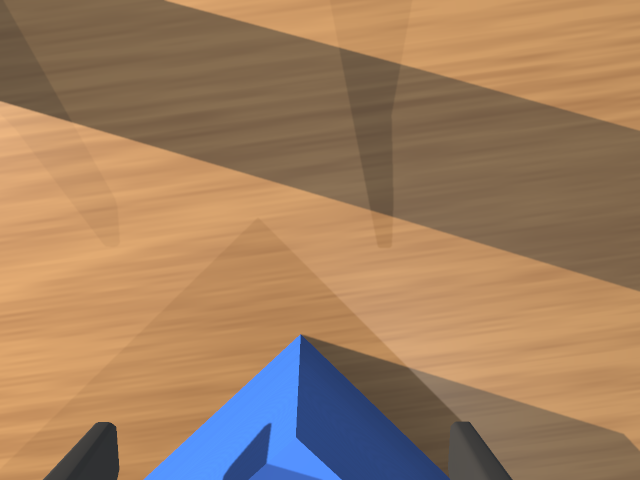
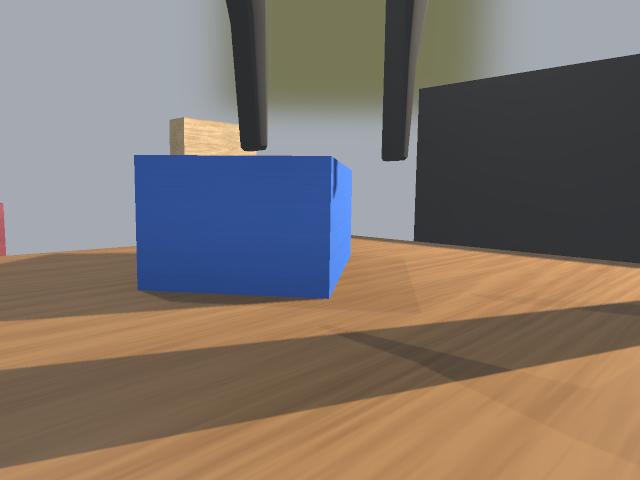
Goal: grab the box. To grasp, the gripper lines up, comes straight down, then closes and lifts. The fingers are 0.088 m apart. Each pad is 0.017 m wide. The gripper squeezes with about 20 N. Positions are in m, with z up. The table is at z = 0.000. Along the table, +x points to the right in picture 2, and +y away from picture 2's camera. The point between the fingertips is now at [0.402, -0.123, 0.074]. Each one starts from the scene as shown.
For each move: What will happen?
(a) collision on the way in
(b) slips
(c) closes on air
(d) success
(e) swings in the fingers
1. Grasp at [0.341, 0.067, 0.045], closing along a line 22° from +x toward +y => b
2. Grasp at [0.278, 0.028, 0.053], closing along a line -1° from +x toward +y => a
